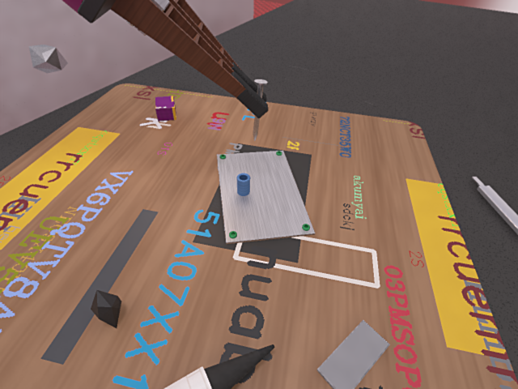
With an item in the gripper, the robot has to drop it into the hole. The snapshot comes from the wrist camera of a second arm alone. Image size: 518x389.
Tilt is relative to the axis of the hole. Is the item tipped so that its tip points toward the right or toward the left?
Its tip points toward the left.
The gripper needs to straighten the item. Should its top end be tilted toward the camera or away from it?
toward
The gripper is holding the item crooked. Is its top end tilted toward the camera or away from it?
away
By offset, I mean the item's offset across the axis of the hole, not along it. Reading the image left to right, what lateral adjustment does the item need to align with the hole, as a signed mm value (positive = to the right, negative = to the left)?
-7.7 mm
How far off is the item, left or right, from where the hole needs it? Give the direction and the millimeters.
7.7 mm right
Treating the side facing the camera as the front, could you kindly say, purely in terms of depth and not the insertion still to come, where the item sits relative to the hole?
Behind it
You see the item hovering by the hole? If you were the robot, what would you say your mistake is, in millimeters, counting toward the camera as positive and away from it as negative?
-7.8 mm
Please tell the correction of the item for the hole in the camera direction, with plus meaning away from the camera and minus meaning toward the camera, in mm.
-7.8 mm
